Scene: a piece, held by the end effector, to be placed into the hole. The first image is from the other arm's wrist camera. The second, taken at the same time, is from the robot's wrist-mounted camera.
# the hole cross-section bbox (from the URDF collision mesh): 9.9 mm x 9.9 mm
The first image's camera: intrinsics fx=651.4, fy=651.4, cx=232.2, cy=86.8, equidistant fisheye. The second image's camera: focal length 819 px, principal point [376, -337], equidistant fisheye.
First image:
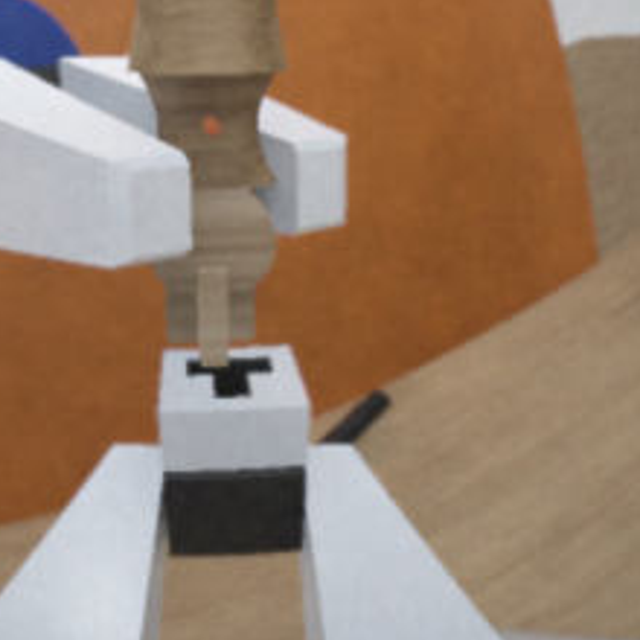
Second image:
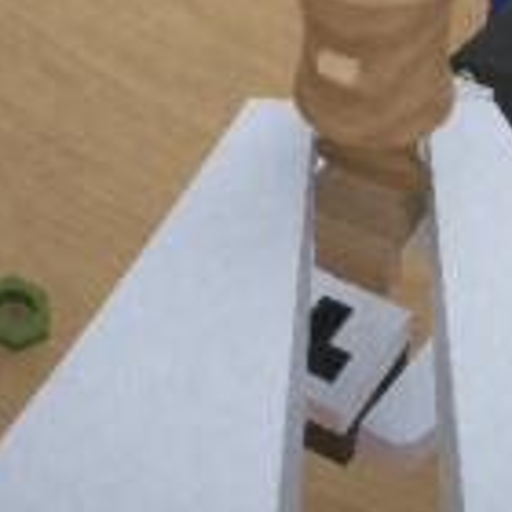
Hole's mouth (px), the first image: [230, 376]
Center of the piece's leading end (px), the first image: [211, 346]
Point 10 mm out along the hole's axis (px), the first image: [229, 302]
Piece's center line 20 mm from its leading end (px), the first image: [208, 163]
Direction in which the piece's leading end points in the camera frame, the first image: [0.01, 1.00, 0.07]
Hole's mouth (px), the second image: [315, 332]
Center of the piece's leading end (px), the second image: [369, 257]
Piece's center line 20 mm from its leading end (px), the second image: [372, 152]
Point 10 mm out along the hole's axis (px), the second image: [311, 294]
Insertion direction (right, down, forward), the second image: [0.00, 0.96, 0.27]
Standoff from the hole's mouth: 8.3 mm
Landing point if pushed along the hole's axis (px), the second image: [369, 290]
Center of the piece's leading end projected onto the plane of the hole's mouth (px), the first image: [213, 412]

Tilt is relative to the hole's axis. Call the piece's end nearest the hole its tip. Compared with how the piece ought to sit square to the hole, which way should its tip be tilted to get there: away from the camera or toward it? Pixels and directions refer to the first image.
Toward it

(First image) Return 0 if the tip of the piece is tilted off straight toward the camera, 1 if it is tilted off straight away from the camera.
1

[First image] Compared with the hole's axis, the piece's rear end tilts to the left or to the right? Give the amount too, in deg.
Right, 0.3°

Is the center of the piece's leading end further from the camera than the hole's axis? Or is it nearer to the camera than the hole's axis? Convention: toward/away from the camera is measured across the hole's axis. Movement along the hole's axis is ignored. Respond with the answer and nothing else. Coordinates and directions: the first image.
Nearer

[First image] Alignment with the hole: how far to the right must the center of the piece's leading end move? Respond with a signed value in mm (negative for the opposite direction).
2.0

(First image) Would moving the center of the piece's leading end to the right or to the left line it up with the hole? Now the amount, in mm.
Right, 2.0 mm
